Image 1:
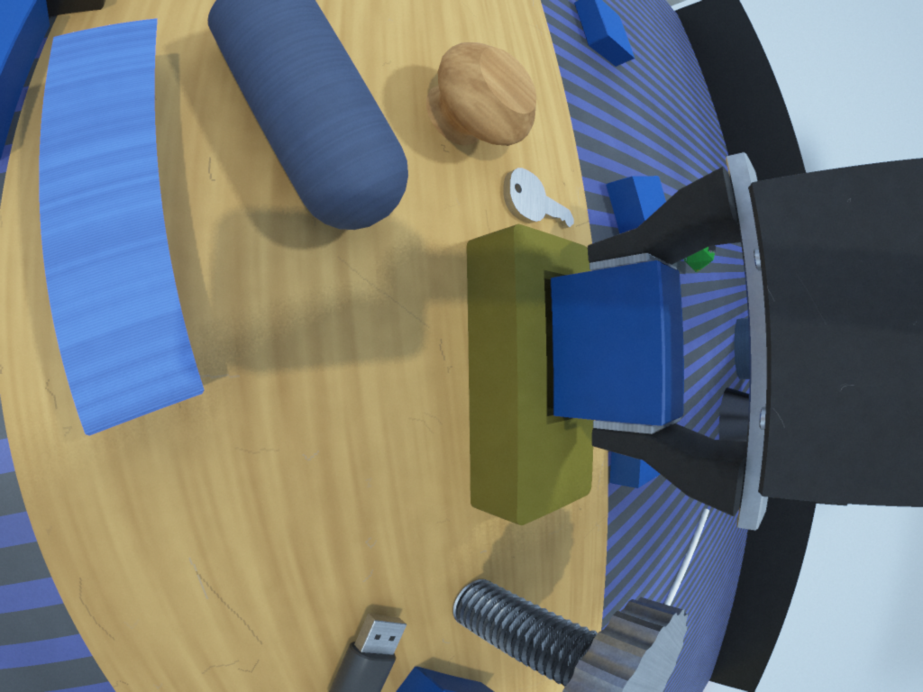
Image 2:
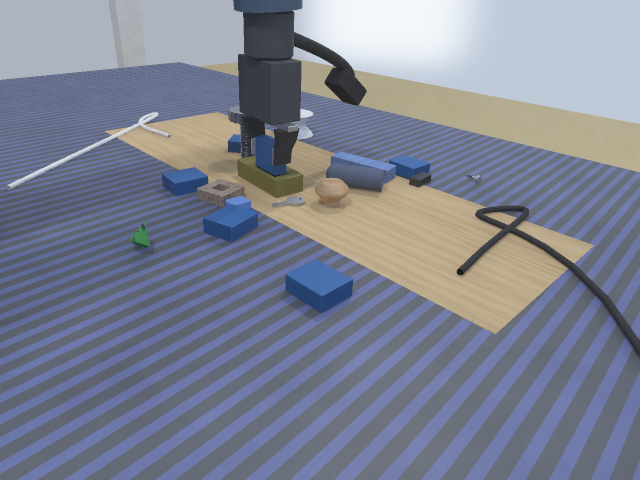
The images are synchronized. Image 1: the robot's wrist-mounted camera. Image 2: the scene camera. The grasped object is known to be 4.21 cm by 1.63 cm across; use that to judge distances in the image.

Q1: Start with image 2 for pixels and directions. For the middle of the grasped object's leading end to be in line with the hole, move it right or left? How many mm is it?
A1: 0.0 mm
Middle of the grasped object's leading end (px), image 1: (567, 346)
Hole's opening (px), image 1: (566, 347)
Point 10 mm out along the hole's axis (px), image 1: (593, 346)
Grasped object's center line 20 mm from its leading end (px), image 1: (622, 344)
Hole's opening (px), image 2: (270, 169)
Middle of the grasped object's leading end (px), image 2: (271, 169)
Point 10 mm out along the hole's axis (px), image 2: (270, 161)
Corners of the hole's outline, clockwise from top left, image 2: (255, 165), (267, 163), (287, 173), (275, 176)
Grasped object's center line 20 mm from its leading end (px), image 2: (270, 153)
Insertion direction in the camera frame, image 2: [-0.05, 0.88, 0.48]
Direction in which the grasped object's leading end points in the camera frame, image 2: [-0.05, 0.88, 0.48]
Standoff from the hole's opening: 0.2 mm
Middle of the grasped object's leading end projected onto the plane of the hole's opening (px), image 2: (271, 169)
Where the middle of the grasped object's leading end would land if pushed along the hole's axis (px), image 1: (566, 346)
